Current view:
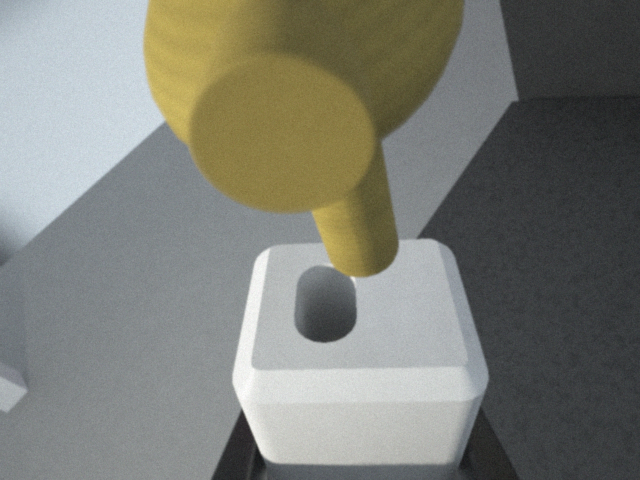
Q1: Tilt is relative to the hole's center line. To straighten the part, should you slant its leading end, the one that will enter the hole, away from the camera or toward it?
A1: toward

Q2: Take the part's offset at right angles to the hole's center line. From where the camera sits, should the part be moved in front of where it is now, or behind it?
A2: behind

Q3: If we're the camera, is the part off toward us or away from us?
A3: toward us

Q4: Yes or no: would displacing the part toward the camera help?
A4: No

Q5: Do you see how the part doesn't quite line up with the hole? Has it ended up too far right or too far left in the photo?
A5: It's ended up too far right.

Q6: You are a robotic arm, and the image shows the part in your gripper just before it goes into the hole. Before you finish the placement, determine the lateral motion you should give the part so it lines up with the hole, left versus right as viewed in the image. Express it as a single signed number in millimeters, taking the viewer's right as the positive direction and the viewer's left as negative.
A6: -4.0 mm

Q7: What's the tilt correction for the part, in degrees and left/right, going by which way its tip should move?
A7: 10° left

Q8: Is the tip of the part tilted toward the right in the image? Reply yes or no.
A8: yes

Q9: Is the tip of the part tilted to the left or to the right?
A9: The tip is tilted to the right.
